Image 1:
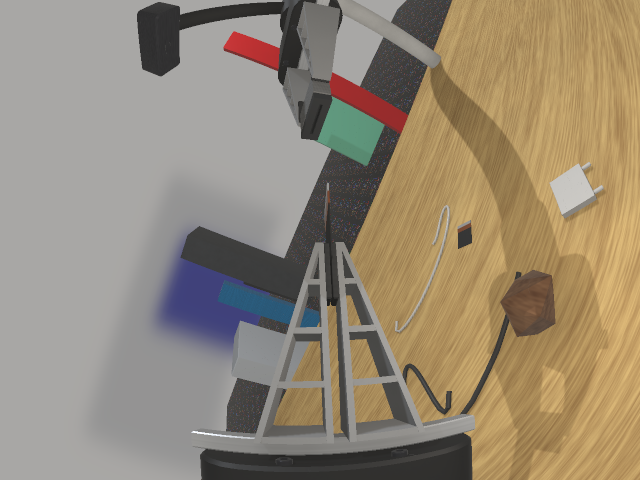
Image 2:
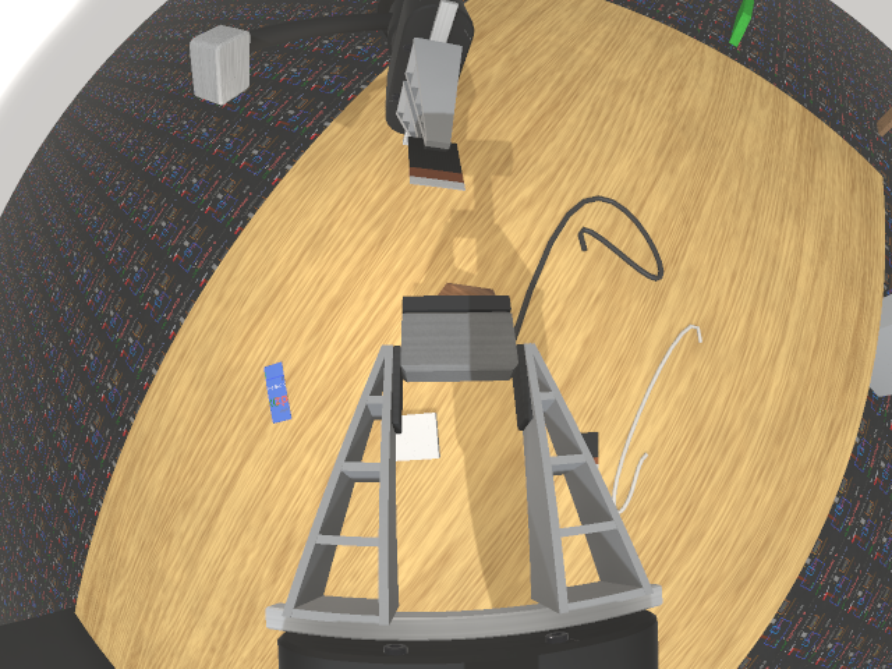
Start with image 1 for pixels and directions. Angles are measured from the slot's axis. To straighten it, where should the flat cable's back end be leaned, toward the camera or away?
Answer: It should be leaned away from the camera.
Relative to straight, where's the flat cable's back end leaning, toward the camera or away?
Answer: It's leaning toward the camera.
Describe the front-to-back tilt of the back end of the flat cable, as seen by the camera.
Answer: Leaning toward the camera
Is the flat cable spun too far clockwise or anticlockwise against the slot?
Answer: anticlockwise
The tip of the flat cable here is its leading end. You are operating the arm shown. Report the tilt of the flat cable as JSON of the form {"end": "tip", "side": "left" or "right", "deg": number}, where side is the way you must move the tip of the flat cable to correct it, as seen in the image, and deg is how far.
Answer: {"end": "tip", "side": "left", "deg": 2.2}
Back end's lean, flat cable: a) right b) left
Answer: b
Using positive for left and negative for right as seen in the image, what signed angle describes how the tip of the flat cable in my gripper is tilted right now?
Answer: -2.2°
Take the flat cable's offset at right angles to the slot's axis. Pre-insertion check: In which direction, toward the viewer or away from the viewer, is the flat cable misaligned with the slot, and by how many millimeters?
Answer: Toward the viewer, 4.3 mm
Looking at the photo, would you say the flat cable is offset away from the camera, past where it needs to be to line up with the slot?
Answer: No
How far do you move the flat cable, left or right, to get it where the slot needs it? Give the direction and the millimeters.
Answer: 1.2 mm left
